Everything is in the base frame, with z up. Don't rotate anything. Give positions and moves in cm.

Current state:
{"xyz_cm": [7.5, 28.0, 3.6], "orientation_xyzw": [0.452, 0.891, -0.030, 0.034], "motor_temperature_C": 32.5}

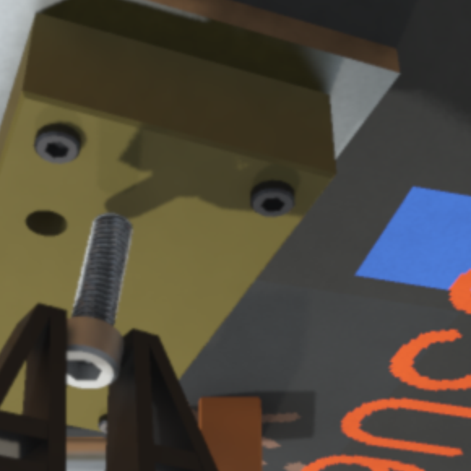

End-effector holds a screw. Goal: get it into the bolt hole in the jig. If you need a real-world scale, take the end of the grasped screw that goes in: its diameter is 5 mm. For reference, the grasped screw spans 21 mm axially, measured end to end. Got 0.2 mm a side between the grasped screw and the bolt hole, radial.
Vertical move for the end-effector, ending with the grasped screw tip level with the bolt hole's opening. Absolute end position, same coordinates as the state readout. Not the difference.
[7.5, 28.0, 3.4]
